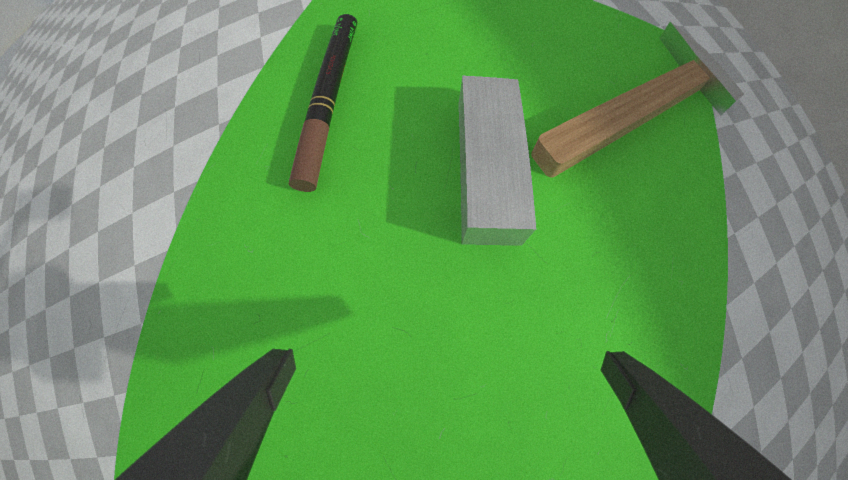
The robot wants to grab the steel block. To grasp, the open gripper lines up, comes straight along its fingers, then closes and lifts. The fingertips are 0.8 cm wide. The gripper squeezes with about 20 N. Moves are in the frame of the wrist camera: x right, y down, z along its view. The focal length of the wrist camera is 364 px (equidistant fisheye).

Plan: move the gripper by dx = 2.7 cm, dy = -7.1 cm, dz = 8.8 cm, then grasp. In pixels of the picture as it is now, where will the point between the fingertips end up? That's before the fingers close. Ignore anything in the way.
[489, 182]

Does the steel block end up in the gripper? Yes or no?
Yes

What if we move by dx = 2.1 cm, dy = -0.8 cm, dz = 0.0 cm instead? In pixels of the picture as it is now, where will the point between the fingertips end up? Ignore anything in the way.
[522, 340]

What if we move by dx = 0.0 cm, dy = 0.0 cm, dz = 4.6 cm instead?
[445, 330]

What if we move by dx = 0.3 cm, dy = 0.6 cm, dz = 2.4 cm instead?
[457, 360]

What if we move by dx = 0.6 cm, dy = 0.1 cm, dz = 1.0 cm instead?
[469, 359]
